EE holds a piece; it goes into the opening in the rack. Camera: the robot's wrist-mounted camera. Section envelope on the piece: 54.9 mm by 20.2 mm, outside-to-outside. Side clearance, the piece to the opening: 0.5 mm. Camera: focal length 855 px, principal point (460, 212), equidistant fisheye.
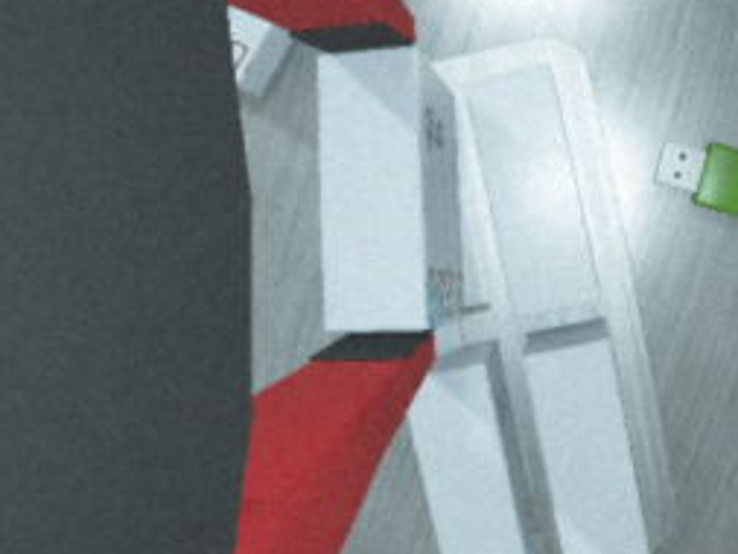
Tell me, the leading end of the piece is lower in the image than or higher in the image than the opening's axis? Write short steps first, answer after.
Leading end at (419, 209), opening at (428, 213)
Gap along the axis ≈ 12.4 mm
Pushed straight in, it lands at (428, 208)
Its miss has a component of 5.5 px up in the image
Scale that way ≈ 3.83 px/mm
Offset = 5.5 / 3.83 = 1.4 mm
Answer: Higher

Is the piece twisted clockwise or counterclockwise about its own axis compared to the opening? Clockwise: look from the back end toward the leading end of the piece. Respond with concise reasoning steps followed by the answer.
Across its leading end, its midline runs from (415, 102) to (424, 318)
Matched to the opening, that would run from (399, 105) to (441, 317)
So it's rolled about 9° clockwise
Answer: Clockwise

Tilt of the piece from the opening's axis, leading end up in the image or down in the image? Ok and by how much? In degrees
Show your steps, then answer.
Leading end at (419, 209)
30 mm back along its center line: (392, 197)
If it were straight, that would be at (395, 213)
The difference has a component of 16.4 px up in the image
At about 4.71 px/mm, that's 16.4 / 4.71 = 3.5 mm
Its back end leans asin(3.5 / 30) = 7° that way, so its leading end points down in the image
Answer: 7° down
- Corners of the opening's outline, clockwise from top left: (367, 118), (445, 100), (490, 310), (412, 325)
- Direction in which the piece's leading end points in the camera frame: [0.15, 0.08, 0.99]
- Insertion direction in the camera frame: [0.13, -0.03, 0.99]
